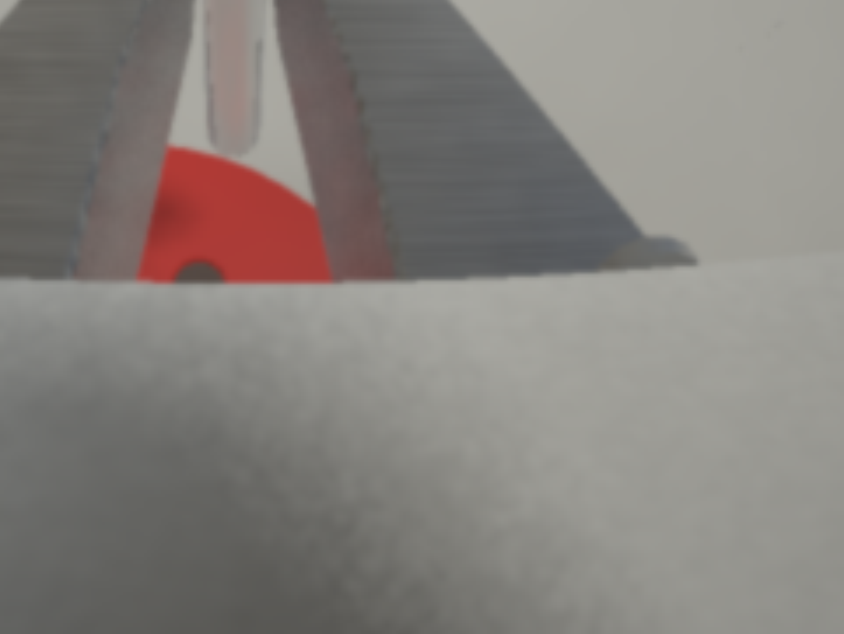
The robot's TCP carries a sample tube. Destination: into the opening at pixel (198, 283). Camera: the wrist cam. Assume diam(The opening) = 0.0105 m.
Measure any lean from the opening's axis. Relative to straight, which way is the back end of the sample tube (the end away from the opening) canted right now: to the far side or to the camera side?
Camera side
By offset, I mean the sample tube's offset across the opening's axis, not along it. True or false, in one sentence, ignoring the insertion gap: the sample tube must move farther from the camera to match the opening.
False, it must not move farther from the camera.
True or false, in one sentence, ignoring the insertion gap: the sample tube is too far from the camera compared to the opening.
True, it is too far from the camera.
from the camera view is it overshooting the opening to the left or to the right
to the right
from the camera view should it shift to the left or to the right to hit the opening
to the left
